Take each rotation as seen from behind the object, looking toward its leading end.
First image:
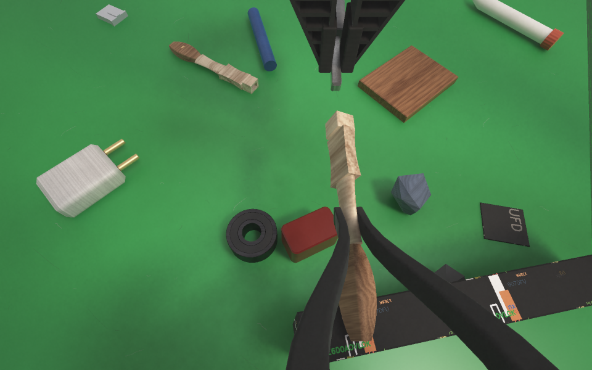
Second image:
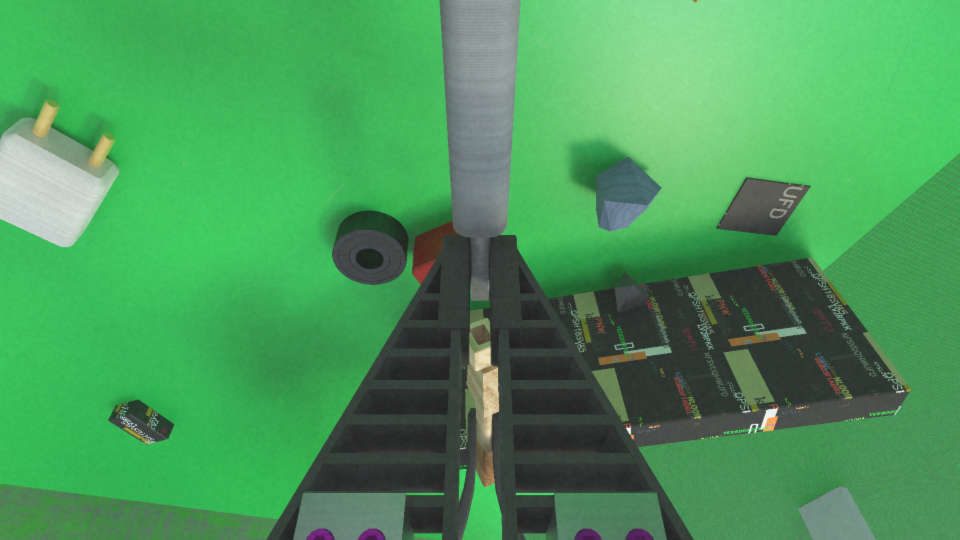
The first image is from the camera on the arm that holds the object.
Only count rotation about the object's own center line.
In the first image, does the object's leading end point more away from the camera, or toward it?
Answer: Away
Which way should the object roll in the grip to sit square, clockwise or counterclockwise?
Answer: Counterclockwise
